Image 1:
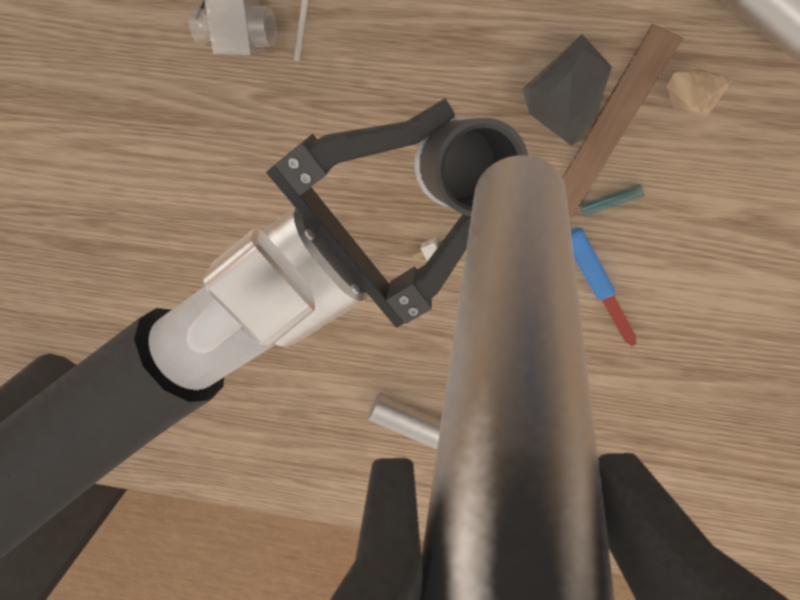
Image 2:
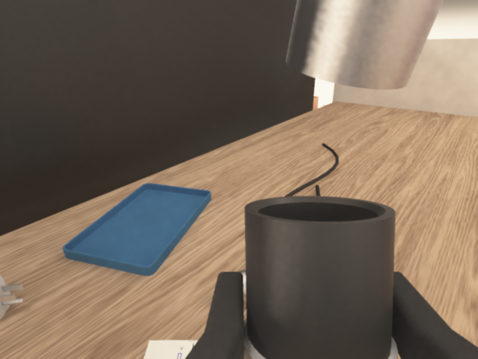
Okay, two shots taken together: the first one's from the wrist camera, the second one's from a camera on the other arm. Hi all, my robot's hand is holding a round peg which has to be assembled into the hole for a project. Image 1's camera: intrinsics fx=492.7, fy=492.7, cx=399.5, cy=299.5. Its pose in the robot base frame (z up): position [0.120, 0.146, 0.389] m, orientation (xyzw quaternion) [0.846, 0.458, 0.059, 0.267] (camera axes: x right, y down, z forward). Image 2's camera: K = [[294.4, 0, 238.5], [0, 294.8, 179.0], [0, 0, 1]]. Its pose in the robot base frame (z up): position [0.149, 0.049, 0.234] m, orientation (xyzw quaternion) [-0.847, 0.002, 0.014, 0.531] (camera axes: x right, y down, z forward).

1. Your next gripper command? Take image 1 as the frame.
Swing the round peg's tail end 27° up in the image and 13° away from the camera, pivoting on its tip. Shift the round peg 5.8 mm up in the image and 3.7 mm towards the camera. Then slide it straight in.
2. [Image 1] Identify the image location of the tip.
(519, 197)
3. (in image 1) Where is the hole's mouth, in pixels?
(482, 169)
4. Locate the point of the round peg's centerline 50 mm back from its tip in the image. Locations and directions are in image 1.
(517, 295)
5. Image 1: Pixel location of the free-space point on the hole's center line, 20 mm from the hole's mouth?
(499, 173)
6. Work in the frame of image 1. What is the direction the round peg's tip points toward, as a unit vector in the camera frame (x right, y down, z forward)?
[0.18, -0.66, 0.73]
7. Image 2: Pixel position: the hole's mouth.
(315, 206)
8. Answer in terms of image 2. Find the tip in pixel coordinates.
(344, 69)
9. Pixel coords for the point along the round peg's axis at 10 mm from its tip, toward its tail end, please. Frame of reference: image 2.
(357, 25)
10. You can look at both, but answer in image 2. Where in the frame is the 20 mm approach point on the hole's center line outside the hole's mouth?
(315, 131)
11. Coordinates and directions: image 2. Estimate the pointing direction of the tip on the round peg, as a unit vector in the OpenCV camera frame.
[-0.11, 0.82, 0.56]
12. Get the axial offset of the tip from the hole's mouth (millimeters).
34.9 mm
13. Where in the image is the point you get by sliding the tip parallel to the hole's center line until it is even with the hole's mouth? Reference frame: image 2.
(342, 207)
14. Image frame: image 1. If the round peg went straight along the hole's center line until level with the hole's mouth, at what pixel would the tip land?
(486, 186)
